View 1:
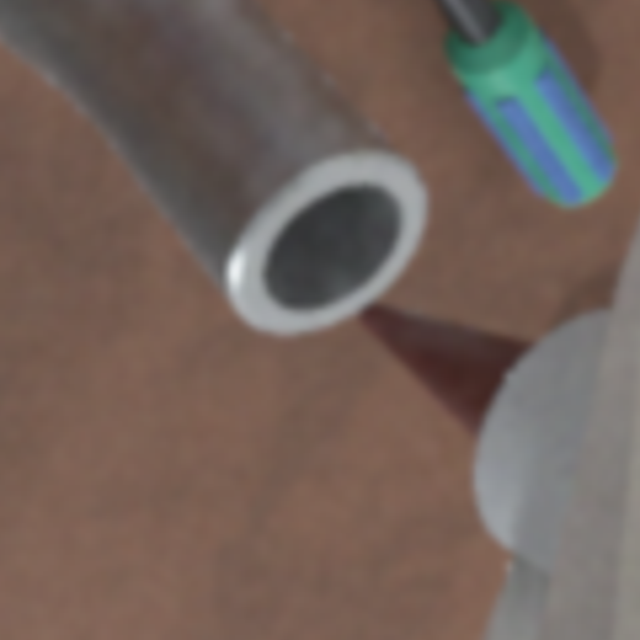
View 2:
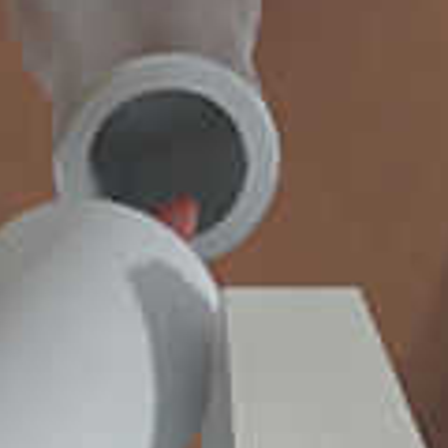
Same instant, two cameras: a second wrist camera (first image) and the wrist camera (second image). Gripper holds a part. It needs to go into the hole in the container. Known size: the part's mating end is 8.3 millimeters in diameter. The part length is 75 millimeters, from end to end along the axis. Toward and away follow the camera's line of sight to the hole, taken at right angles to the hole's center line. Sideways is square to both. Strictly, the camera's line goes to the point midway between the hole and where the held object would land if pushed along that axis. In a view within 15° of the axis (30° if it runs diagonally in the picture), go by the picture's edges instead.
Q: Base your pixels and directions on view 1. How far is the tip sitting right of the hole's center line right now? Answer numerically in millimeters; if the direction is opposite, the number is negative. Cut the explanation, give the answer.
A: -1.0
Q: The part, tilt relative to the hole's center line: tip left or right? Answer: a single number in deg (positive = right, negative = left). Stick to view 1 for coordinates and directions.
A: -12
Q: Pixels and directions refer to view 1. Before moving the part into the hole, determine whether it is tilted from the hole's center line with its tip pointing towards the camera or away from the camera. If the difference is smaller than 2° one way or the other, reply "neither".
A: Away
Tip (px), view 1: (369, 313)
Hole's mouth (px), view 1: (333, 248)
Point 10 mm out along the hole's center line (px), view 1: (424, 350)
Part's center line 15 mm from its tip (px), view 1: (532, 407)
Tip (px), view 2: (184, 208)
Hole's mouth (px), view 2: (167, 167)
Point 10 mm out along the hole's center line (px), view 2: (178, 224)
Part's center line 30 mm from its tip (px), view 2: (29, 418)
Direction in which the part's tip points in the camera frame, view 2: [0.32, -0.46, 0.83]
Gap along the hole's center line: 5.5 mm
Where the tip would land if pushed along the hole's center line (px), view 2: (177, 178)
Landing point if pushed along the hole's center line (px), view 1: (322, 259)
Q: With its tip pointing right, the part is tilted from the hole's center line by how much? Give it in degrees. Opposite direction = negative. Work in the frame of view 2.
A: 18
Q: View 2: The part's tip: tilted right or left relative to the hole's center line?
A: Right
